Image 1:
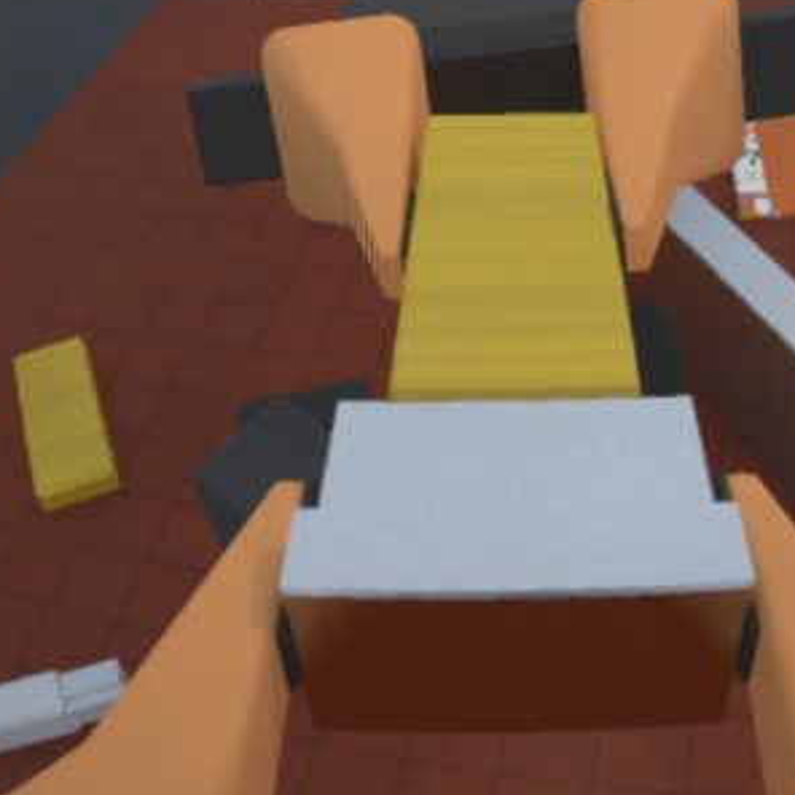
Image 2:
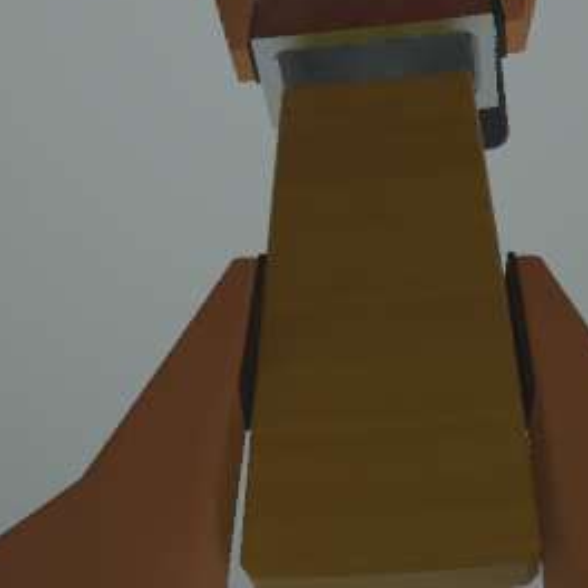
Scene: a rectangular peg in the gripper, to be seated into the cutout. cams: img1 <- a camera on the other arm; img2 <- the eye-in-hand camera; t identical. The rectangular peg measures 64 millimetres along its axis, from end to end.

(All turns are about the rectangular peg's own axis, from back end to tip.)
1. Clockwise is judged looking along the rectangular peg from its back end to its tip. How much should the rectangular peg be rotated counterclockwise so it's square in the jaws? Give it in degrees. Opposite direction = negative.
-6.0
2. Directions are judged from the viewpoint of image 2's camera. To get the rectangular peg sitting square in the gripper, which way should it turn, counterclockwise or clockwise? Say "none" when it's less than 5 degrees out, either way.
clockwise
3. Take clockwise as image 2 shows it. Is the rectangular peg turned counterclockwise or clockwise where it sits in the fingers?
counterclockwise
